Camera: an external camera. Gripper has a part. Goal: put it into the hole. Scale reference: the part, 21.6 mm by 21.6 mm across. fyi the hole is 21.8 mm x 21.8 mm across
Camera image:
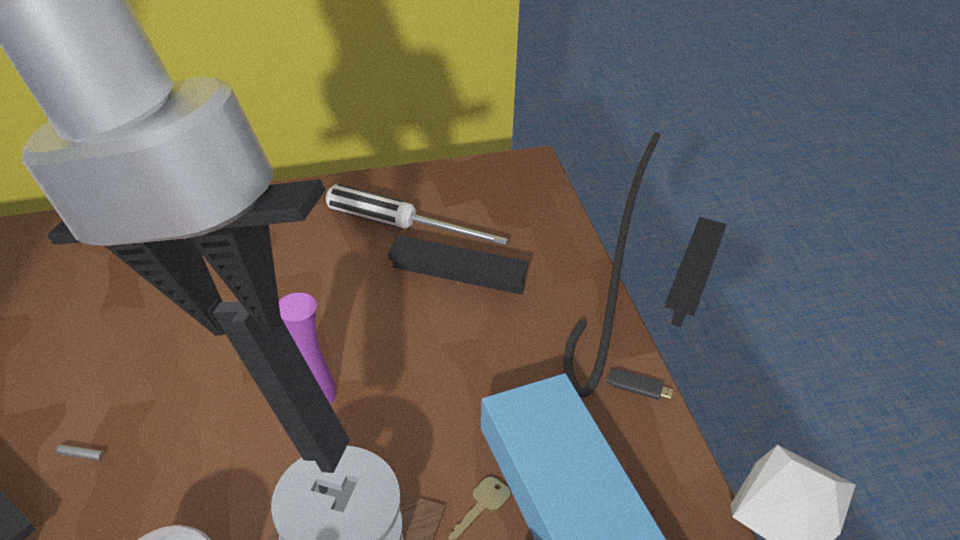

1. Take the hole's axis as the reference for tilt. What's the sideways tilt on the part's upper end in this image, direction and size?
Left, 15°

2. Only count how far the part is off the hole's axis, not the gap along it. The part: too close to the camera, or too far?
Too far

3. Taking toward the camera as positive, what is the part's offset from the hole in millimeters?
-6.0 mm

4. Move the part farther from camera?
No

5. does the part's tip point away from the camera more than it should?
no

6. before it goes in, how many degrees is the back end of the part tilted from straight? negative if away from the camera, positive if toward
-12°

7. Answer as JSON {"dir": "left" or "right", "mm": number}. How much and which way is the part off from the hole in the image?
{"dir": "left", "mm": 1.1}

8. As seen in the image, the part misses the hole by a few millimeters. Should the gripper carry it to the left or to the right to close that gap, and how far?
To the right, 1.1 mm

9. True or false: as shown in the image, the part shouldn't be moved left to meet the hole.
True
